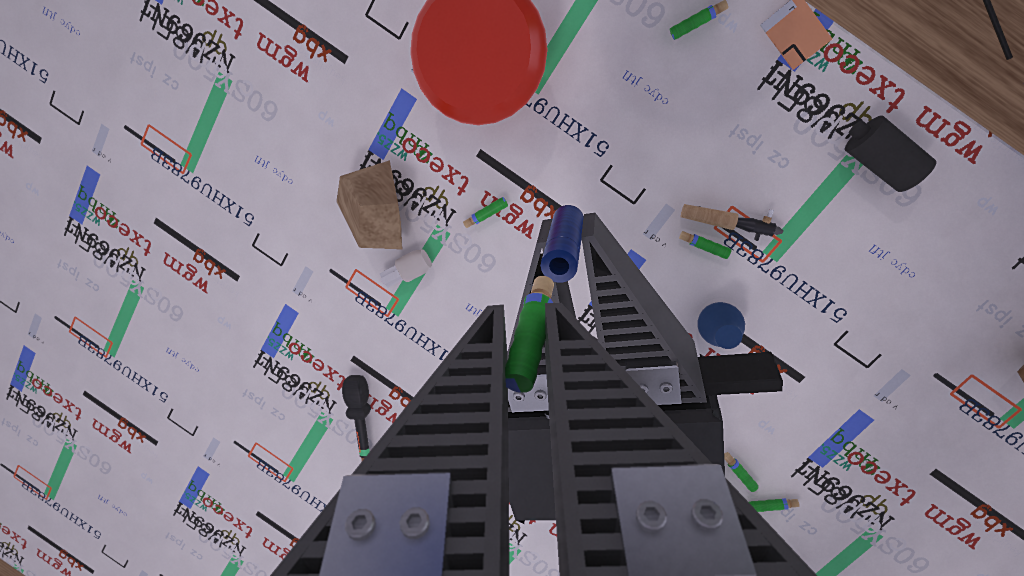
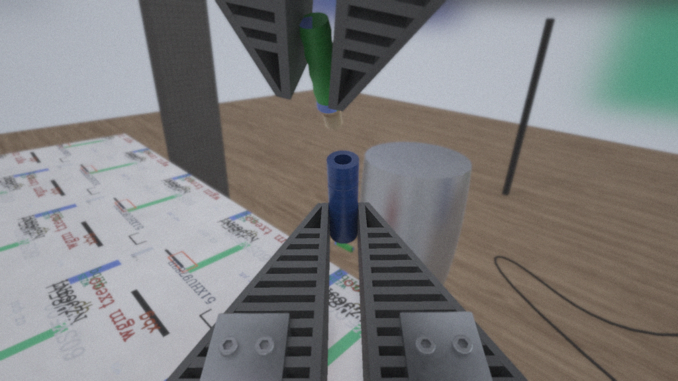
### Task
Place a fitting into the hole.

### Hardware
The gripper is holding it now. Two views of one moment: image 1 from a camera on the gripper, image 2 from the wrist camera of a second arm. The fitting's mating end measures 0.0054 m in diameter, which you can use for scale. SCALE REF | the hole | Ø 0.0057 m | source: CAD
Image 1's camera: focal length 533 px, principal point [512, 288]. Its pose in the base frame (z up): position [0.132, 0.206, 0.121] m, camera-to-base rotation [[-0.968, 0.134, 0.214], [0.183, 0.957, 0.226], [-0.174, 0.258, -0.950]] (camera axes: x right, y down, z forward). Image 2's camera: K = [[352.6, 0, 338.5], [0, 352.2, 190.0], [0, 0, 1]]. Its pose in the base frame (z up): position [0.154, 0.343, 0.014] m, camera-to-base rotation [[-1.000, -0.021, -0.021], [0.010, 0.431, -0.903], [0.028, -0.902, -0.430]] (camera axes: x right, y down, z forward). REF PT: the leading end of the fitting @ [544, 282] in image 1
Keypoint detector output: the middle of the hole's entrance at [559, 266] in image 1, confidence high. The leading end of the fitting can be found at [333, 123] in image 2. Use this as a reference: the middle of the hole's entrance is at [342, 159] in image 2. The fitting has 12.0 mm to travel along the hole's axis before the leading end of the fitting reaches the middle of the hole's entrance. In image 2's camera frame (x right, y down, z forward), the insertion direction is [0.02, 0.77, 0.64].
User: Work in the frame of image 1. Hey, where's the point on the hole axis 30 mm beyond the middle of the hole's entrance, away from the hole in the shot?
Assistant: [547, 325]

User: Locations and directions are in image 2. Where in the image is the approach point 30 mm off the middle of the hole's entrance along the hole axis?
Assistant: [341, 66]

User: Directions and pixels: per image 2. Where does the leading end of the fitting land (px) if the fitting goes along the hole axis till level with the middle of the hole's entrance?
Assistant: [334, 156]

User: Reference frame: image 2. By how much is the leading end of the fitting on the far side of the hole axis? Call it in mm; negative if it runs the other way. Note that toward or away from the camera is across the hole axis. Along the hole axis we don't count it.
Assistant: 2

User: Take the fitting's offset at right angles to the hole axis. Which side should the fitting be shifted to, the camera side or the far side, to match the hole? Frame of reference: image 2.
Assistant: The camera side, 2 mm.

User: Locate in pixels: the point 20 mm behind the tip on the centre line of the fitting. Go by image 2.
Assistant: [322, 66]

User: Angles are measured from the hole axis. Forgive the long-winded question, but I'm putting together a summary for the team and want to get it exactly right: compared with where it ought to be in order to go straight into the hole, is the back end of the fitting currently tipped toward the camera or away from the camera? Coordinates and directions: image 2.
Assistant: Toward

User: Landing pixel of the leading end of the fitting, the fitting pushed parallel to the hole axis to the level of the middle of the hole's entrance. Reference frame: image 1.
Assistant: [549, 262]

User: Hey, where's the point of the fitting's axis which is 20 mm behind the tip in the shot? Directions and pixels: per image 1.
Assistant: [528, 341]

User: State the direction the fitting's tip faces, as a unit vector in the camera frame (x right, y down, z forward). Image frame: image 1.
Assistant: [0.22, -0.70, 0.68]
